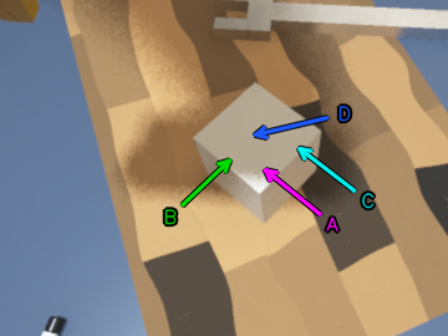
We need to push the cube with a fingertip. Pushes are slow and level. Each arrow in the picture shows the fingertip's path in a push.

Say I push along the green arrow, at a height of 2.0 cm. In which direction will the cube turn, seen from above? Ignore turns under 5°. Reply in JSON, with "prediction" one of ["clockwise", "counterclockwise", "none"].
{"prediction": "clockwise"}
